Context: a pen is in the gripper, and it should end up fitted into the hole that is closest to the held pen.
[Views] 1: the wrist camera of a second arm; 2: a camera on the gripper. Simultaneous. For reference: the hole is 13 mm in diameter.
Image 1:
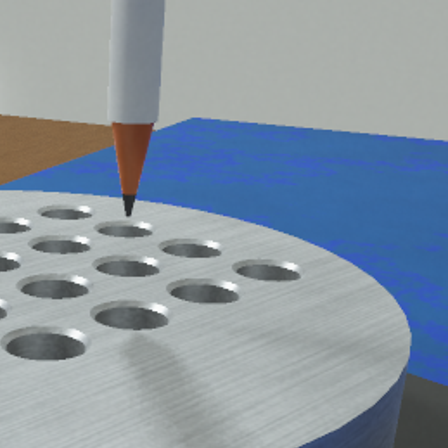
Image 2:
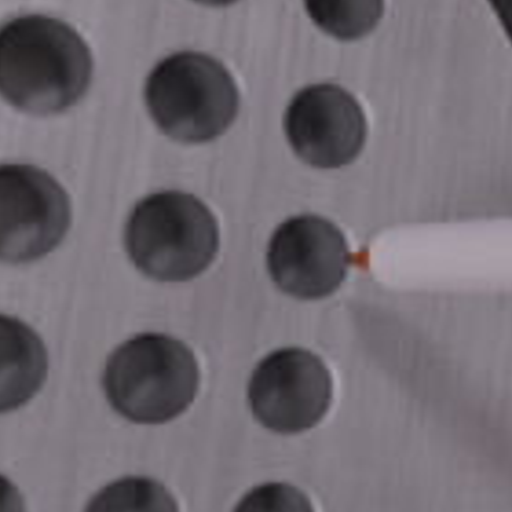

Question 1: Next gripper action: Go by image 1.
It's lined up and straight, so guide it straight in.
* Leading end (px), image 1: (128, 216)
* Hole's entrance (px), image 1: (131, 314)
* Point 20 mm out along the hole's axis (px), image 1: (137, 202)
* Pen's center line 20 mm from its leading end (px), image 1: (133, 94)
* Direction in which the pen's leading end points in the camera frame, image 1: [-0.02, 0.92, 0.38]
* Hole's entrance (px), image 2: (312, 257)
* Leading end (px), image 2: (349, 259)
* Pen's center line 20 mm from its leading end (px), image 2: (412, 257)
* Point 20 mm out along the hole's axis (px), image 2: (366, 255)
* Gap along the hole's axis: 17.5 mm
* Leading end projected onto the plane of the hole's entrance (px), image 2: (303, 260)
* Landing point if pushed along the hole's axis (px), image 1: (123, 313)
